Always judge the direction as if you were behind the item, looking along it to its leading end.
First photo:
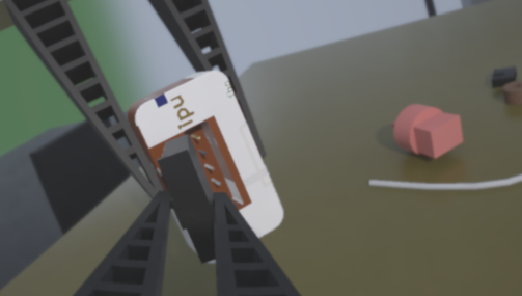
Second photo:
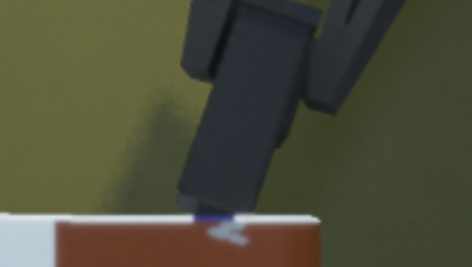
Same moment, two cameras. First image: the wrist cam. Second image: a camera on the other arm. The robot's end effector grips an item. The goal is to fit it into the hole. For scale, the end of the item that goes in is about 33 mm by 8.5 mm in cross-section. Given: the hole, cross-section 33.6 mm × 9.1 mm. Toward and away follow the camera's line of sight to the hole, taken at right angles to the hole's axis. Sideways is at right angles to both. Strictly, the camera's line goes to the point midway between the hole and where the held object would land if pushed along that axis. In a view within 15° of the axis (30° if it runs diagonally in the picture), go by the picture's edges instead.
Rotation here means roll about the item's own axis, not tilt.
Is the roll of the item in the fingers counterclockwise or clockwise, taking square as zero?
counterclockwise
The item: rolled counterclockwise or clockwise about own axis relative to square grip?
counterclockwise
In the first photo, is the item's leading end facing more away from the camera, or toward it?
away
